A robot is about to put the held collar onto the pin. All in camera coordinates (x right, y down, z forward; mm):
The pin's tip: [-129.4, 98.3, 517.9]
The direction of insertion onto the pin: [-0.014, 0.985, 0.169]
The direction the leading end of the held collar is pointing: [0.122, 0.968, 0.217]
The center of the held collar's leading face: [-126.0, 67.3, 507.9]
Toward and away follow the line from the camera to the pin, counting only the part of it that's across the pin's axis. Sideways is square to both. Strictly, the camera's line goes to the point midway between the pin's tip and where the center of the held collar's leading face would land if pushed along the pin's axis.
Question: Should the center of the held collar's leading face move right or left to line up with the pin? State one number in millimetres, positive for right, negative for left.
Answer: -1.7
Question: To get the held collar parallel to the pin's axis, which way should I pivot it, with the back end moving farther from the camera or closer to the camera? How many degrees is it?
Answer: 1° farther
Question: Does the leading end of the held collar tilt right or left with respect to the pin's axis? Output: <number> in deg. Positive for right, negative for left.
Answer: 8
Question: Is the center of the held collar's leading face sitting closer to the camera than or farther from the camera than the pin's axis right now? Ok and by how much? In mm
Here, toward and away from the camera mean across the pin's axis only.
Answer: 5.2 mm closer
